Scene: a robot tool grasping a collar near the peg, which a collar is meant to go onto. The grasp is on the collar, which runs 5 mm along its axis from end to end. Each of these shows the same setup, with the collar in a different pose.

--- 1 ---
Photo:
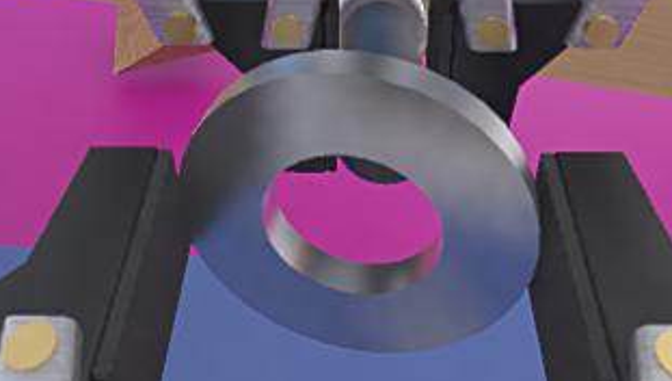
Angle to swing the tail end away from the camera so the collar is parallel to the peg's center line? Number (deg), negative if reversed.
-8
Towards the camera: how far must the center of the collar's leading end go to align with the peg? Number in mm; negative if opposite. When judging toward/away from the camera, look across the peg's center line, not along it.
0
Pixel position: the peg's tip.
(387, 147)
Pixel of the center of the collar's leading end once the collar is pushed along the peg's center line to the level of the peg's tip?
(358, 150)
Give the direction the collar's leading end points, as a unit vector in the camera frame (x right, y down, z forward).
[0.20, -0.46, 0.86]

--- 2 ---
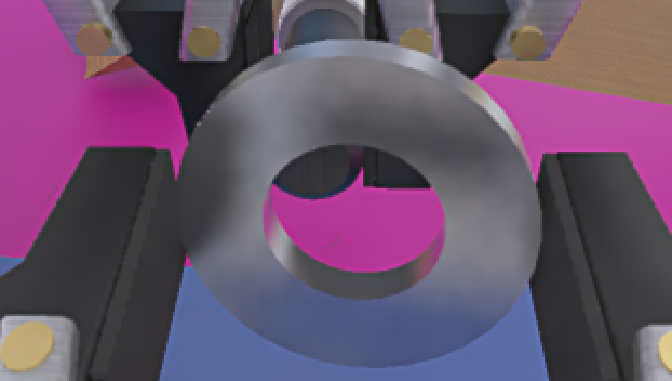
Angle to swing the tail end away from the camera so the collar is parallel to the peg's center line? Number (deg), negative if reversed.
-1
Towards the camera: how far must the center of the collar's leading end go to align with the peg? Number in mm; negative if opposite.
0
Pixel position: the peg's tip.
(311, 162)
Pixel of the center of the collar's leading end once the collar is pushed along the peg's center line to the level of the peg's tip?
(357, 165)
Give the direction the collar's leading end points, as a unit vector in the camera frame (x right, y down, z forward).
[0.13, -0.34, 0.93]

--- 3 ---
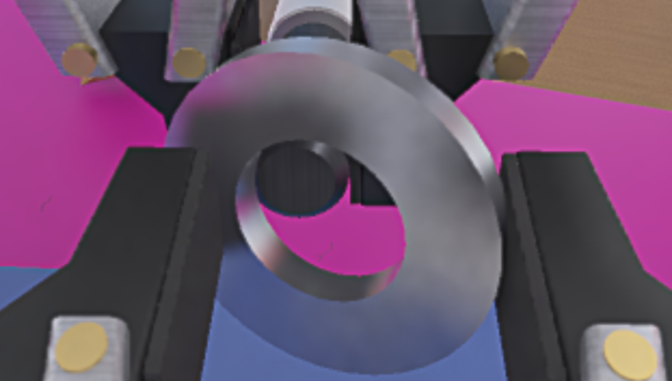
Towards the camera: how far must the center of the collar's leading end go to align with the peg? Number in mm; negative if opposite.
-3
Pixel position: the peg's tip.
(296, 181)
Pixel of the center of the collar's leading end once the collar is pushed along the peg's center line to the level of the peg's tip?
(335, 167)
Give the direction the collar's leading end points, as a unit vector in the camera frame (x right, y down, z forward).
[0.36, -0.31, 0.88]

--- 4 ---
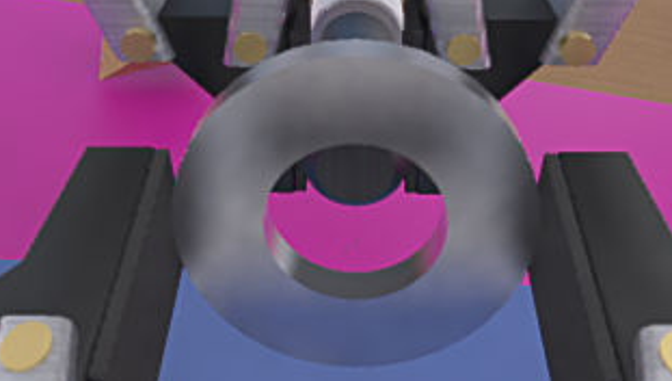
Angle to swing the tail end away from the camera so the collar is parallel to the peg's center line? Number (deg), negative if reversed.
0
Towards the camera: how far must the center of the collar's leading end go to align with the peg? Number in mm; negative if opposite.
0
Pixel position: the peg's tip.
(355, 169)
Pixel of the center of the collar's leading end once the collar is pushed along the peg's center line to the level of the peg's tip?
(355, 169)
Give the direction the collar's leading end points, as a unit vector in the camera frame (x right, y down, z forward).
[0.02, -0.34, 0.94]

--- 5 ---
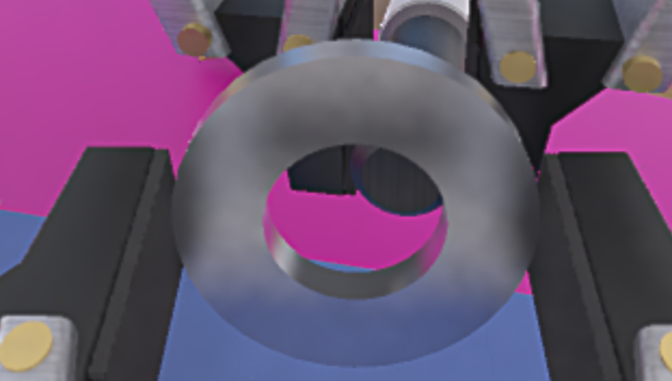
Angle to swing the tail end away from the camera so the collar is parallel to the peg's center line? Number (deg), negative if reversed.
3
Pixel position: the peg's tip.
(401, 179)
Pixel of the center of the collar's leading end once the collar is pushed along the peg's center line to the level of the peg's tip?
(363, 172)
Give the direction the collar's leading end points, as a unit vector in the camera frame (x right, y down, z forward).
[0.02, -0.34, 0.94]

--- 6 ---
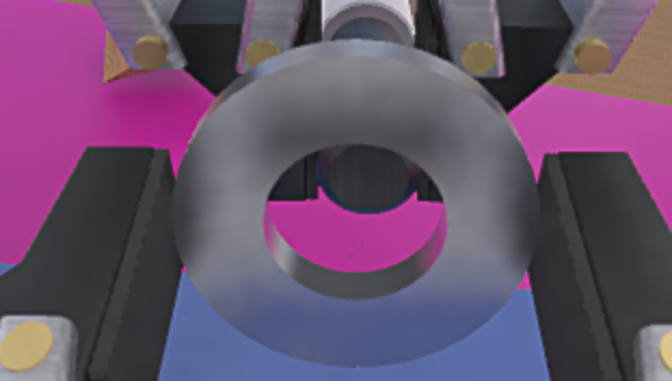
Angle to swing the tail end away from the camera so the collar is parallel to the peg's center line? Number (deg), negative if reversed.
0
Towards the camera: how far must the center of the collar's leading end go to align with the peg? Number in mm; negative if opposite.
-1
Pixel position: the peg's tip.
(369, 177)
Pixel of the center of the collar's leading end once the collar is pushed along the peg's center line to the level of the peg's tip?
(355, 173)
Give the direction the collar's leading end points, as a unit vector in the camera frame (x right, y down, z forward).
[0.02, -0.34, 0.94]

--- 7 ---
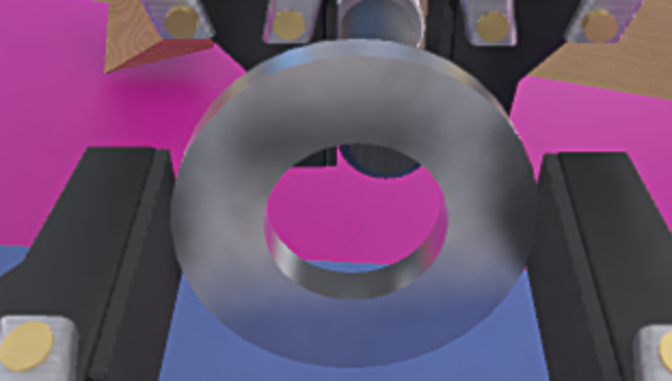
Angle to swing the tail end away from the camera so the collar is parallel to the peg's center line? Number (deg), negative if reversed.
0
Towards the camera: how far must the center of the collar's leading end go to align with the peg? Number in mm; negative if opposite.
1
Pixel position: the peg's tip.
(387, 142)
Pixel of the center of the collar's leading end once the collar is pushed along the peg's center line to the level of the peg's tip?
(353, 149)
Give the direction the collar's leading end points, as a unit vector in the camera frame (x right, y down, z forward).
[-0.04, -0.34, 0.94]

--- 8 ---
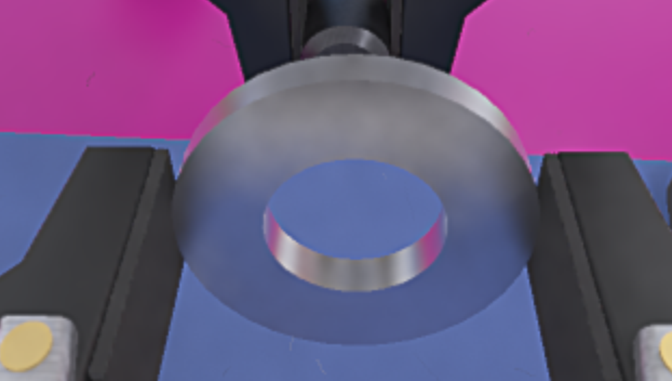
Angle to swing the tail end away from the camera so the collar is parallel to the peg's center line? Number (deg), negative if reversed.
0
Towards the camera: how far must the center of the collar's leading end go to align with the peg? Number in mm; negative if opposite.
0
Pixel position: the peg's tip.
(345, 71)
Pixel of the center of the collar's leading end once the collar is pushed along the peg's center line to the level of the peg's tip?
(356, 73)
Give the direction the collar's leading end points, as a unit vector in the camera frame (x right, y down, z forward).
[0.02, -0.50, 0.86]
